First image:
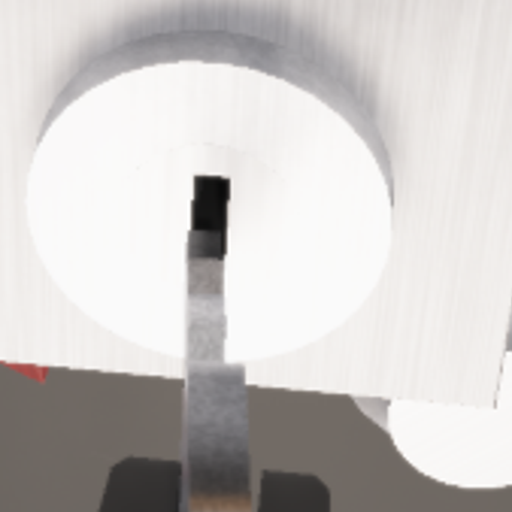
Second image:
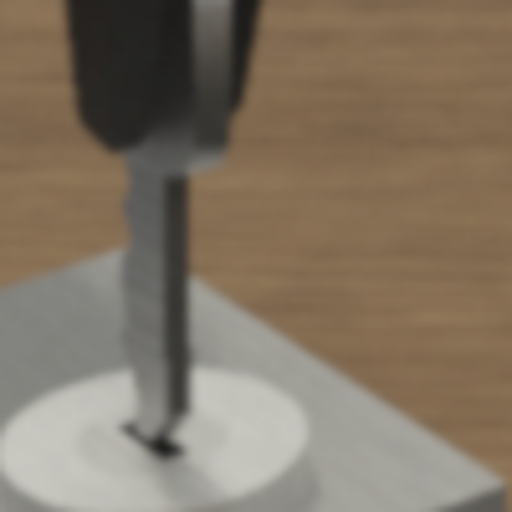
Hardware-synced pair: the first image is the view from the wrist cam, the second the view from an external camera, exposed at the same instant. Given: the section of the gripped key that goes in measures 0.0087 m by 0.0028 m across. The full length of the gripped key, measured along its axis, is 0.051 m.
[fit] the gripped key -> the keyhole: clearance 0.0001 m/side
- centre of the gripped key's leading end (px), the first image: [202, 244]
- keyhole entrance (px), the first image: [209, 220]
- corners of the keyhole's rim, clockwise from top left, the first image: [192, 173], [230, 176], [225, 266], [189, 263]
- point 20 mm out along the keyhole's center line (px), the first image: [185, 381]
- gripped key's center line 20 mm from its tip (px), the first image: [205, 394]
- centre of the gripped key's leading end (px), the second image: [155, 433]
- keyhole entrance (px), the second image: [152, 439]
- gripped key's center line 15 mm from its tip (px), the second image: [153, 282]
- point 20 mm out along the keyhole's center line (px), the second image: [138, 248]
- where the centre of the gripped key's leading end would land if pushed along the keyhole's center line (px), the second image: [156, 446]
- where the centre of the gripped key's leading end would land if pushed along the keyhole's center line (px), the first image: [204, 234]

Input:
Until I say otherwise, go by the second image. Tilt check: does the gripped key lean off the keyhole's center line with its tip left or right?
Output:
left

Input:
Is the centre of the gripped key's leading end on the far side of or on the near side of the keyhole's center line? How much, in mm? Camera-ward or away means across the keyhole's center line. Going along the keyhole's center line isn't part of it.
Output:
near side, 1.4 mm

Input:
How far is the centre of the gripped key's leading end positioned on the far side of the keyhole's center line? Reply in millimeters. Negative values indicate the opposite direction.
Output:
-1.4

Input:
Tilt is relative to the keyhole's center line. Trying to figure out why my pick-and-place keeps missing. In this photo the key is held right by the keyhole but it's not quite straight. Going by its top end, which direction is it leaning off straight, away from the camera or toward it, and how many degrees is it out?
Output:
Away from the camera, 6.2°

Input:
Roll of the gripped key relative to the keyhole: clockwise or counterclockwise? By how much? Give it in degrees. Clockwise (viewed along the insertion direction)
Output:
clockwise, 0.5°
